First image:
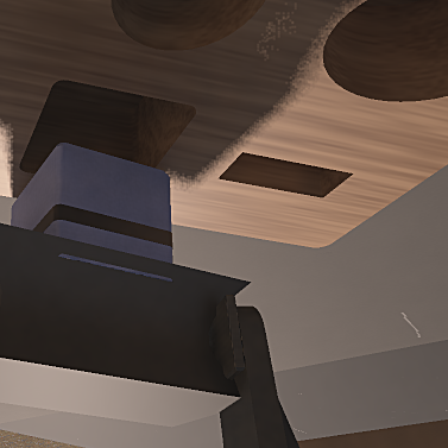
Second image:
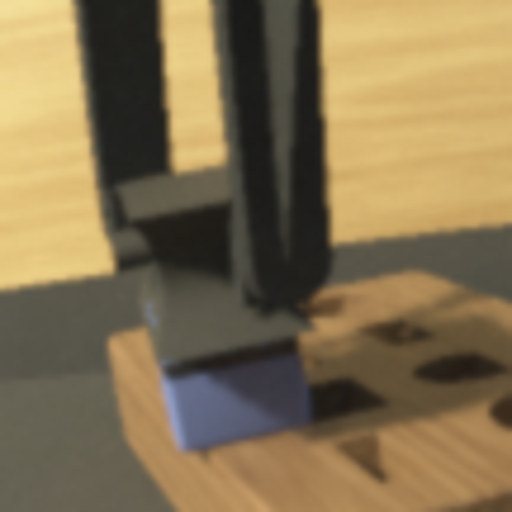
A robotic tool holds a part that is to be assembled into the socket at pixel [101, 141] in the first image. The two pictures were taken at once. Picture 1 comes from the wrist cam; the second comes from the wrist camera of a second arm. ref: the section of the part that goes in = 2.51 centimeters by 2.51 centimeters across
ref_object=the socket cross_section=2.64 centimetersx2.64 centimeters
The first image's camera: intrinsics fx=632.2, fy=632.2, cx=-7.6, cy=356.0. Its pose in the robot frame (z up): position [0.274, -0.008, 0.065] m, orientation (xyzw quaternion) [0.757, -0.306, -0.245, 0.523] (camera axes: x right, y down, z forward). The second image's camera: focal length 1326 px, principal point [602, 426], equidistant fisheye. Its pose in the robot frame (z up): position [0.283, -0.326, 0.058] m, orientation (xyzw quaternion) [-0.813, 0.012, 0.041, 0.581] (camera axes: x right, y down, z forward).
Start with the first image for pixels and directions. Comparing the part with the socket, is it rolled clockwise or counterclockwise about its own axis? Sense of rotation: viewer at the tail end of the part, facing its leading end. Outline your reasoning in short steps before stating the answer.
Across its leading end, its midline runs from [34, 174] to [135, 201]
Matched to the socket, that would run from [32, 179] to [139, 197]
So it's rolled about 8° clockwise
=> Clockwise
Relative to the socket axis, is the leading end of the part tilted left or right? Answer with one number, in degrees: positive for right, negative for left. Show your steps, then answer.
Leading end at [86, 188]
30 mm back along its center line: [85, 320]
If it were straight, that would be at [86, 319]
The difference has a component of 1.3 px left
At about 5.15 px/mm, that's 1.3 / 5.15 = 0.3 mm
Its tail end leans asin(0.3 / 30) = 1° that way, so its leading end points right
=> 1
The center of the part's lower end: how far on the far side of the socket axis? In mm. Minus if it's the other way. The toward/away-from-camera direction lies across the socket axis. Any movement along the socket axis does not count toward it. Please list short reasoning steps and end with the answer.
The first image: leading end at [86, 188], socket at [101, 141]
The second image: leading end at [239, 422], socket at [307, 404]
Let g be the gap along the axis, d the offset away from the first image's camera, and s the offset to the right in the first image
s ≈ -2.9 mm
In the first image it looks 9.2 mm out along the axis: 0.79 g + 0.62 d + 0.01 s = 9.2
In the second image it looks -1.3 mm out along the axis: 0.96 g - 0.17 d - 0.23 s = -1.3
Solving: g = 0.5 mm, d = 14.3 mm
=> 14.3
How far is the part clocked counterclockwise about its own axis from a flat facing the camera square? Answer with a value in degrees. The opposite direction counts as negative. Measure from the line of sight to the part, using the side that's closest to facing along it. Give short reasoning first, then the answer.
Across its leading end, its midline runs from [34, 174] to [135, 201]
Square to the camera, that would run from [30, 189] to [144, 187]
So it's rolled about 27° clockwise
=> -27
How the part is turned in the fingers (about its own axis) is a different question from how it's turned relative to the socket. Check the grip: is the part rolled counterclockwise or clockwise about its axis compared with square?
Clockwise
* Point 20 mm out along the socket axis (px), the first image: [102, 234]
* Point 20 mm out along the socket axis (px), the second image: [292, 303]
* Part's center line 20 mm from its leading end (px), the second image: [219, 319]
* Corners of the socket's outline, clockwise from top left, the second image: [225, 404], [348, 375], [395, 404], [261, 437]
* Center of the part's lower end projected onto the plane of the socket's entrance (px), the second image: [239, 424]
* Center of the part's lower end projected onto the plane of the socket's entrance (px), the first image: [86, 186]
